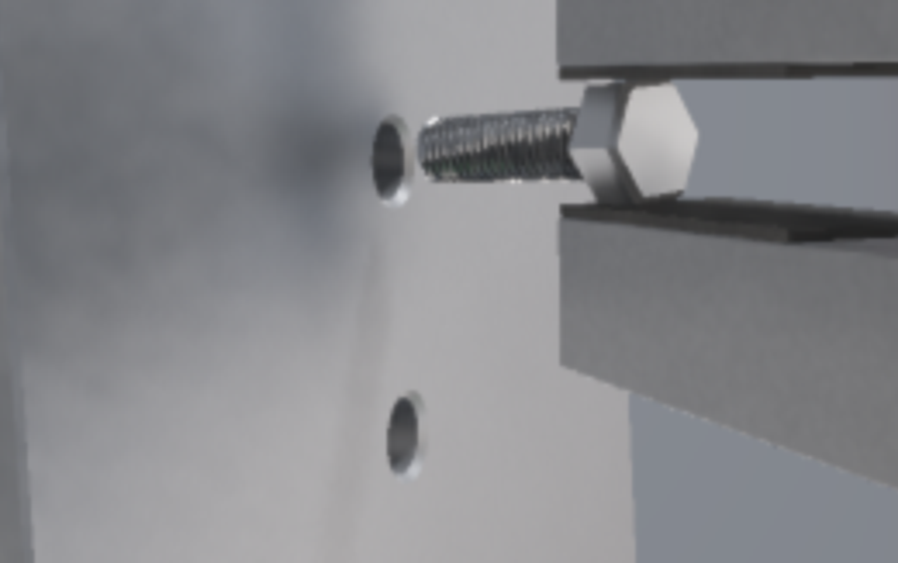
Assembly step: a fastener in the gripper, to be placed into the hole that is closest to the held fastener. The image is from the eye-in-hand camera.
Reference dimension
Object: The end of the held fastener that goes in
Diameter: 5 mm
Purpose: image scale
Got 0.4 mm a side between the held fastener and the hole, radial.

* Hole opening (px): [393, 161]
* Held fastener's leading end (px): [438, 150]
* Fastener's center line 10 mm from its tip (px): [543, 145]
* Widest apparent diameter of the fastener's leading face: 67 px
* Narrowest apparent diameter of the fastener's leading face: 48 px
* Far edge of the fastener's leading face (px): [462, 150]
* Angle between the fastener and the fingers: 14°
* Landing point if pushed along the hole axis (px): [394, 150]
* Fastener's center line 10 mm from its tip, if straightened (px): [571, 150]

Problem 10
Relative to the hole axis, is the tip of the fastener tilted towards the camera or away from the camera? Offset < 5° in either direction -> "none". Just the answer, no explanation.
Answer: Away

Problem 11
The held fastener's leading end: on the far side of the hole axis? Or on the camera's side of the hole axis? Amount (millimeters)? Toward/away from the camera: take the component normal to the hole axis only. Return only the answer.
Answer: 0 mm

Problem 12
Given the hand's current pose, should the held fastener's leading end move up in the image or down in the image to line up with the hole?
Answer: Down

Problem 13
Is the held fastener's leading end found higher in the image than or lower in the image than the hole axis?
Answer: Higher
